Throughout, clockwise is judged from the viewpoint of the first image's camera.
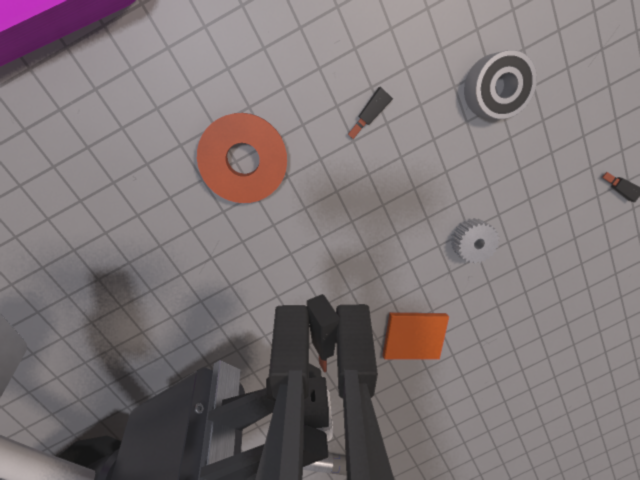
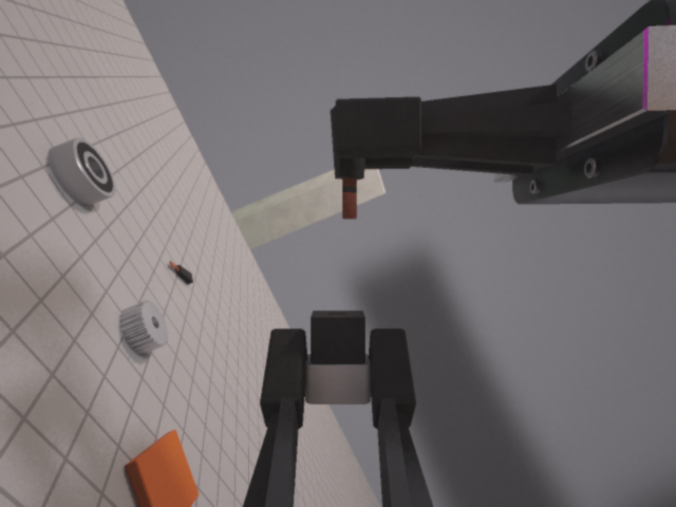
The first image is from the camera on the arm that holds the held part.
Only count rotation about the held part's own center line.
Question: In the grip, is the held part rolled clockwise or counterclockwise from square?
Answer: Counterclockwise
